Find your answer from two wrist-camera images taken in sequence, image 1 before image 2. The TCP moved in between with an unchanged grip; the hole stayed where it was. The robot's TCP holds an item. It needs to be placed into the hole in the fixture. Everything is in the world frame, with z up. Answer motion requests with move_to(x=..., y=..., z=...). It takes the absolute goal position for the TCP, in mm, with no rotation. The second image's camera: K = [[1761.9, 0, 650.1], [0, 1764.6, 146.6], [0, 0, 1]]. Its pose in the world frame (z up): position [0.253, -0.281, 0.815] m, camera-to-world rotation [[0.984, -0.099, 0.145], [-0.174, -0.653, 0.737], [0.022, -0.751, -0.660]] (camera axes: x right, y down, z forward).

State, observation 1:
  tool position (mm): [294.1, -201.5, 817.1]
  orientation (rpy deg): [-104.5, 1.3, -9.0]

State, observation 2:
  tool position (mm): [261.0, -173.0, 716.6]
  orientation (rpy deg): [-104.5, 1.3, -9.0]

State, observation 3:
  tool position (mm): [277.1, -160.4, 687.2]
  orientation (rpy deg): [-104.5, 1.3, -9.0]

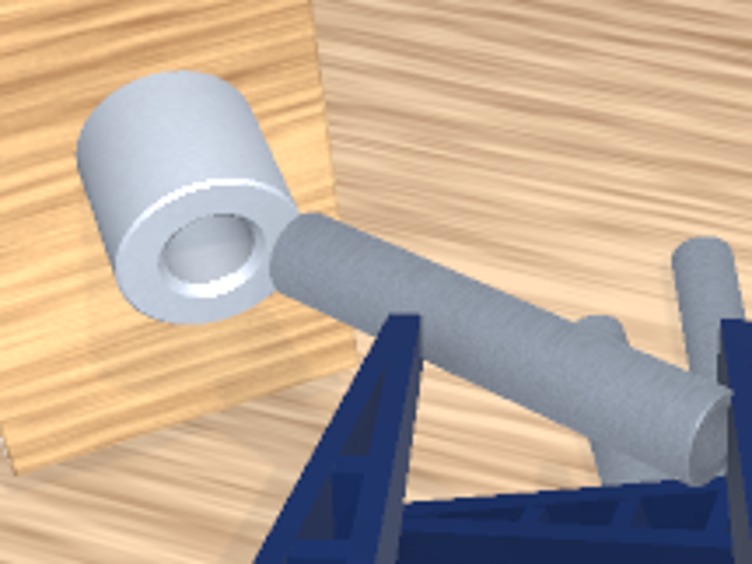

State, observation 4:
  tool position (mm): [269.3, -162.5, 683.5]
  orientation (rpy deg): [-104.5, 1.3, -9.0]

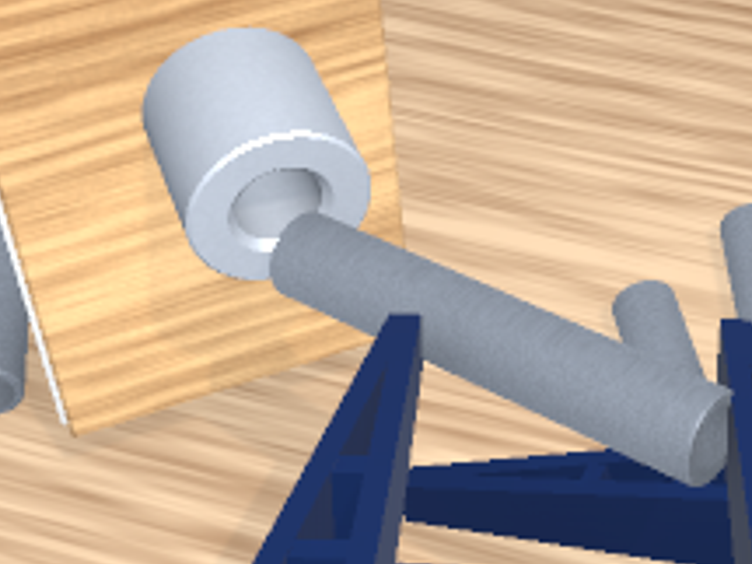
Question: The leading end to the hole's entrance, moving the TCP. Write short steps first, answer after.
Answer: Now at [269.3, -162.5, 683.5]
Move by [-1.9, 5.0, 2.0]
x: 269.3 - 1.9 = 267.4
y: -162.5 + 5.0 = -157.5
z: 683.5 + 2.0 = 685.5
Answer: move_to(x=267.4, y=-157.5, z=685.5)

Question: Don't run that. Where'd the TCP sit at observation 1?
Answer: [294.1, -201.5, 817.1]

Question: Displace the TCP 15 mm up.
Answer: move_to(x=269.3, y=-162.5, z=698.5)
